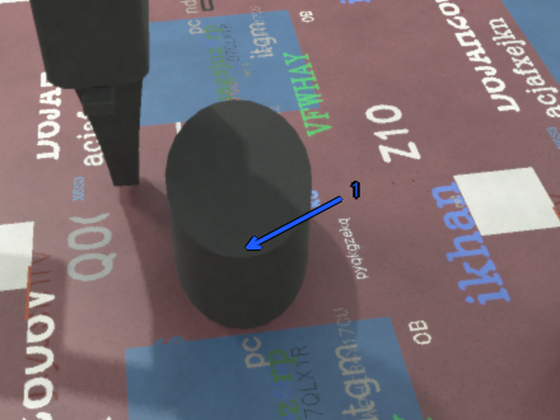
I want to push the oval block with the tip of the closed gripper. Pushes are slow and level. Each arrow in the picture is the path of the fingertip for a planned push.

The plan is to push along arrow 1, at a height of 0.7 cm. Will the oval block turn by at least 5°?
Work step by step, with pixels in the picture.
The push goes from (339, 199) to (248, 247).
In the picture, it goes mostly left.
The center of mass is at (239, 208). Projected to the push's height, it's at (239, 231).
The push's line passes below the center of mass.
Pushing left, below the center of mass, turns it clockwise.
Answer: Yes.
